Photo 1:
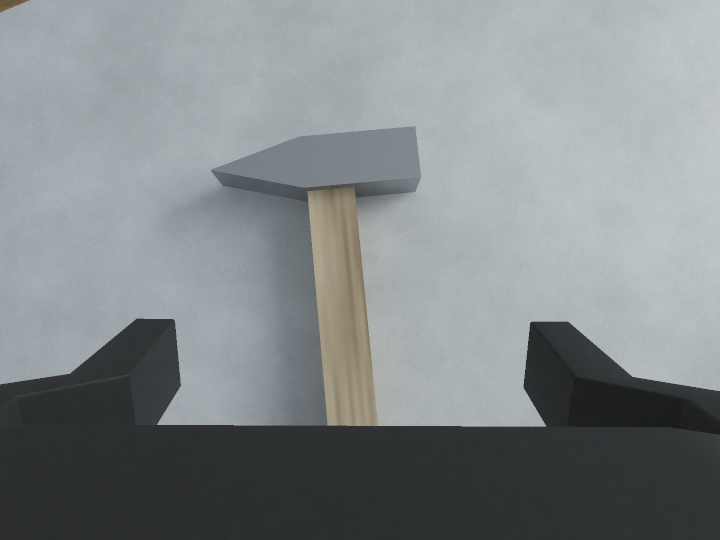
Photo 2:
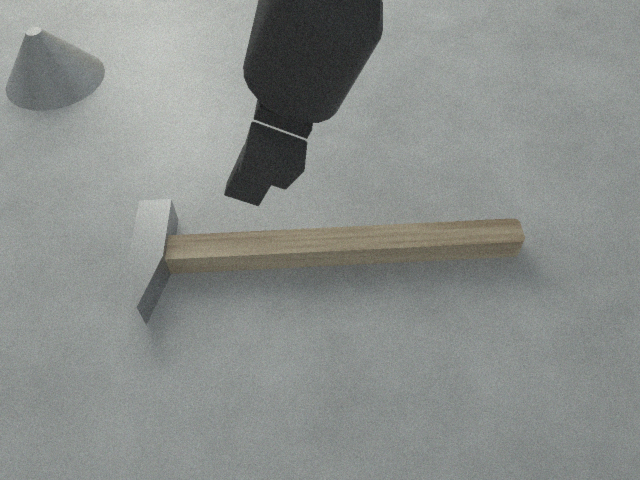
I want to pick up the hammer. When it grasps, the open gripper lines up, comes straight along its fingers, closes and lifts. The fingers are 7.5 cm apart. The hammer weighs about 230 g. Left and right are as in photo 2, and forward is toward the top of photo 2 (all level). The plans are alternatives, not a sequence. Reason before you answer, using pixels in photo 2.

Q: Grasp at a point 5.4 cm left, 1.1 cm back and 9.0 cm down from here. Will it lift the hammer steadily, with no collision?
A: Open fingertips: (166, 312) and (192, 210)
Their height above the table: 1.1 cm
Way in: clear.
The fingers overlap it by 0.9 cm from their tips.
Width at the pads: 1.9 cm
Once gripped, the pads press on it head-on.
Weight: about 230 g
Center of mass: (182, 248)
The pads can hold that.
Answer: Yes

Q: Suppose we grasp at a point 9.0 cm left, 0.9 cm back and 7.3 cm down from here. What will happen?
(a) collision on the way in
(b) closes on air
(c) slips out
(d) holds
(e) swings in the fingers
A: Open fingertips: (94, 293) and (130, 190)
Their height above the table: 2.8 cm
Way in: clear.
Between the pads: nothing. They close 0.5 cm short of it.
Answer: b

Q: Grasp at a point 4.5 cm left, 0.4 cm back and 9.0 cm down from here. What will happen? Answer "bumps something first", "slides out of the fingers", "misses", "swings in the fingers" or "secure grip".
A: Open fingertips: (184, 301) and (208, 202)
Their height above the table: 1.1 cm
Way in: clear.
The fingers overlap it by 0.8 cm from their tips.
Width at the pads: 1.9 cm
Once gripped, the pads press on it head-on.
Weight: about 230 g
Center of mass: (182, 248)
The pads can hold that.
Answer: secure grip
